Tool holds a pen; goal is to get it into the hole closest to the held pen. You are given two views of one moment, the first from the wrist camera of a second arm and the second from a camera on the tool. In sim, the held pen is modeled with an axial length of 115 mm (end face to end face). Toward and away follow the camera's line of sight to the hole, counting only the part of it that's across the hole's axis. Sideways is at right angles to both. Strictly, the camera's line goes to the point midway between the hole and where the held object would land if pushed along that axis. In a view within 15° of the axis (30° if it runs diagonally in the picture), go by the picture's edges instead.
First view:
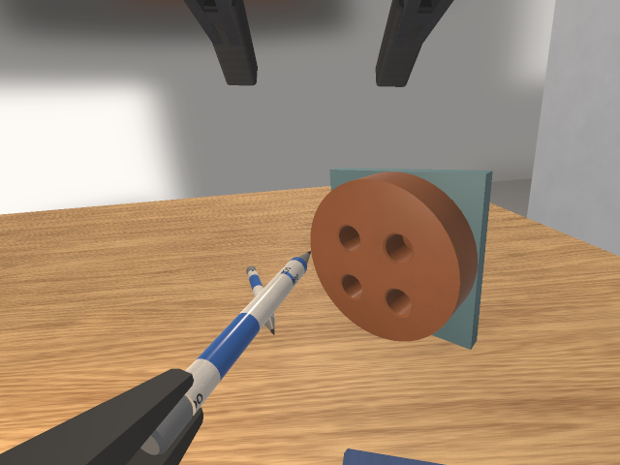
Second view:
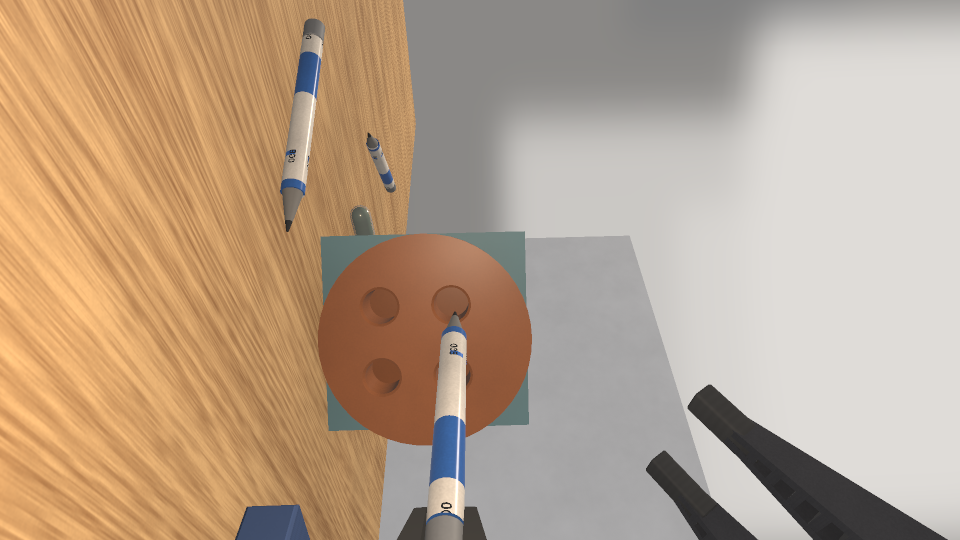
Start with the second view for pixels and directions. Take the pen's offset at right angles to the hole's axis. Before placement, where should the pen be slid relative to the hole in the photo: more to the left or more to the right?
It should be slid more to the left.

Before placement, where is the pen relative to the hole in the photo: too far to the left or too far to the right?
It's too far to the right.

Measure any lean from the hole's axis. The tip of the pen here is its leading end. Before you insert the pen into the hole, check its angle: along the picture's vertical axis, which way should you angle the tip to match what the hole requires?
Down

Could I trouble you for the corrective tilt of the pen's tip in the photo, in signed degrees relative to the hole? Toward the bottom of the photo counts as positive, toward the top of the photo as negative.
+23.9°

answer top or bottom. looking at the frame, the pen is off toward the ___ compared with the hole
top

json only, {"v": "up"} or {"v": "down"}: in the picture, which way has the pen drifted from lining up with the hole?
{"v": "up"}
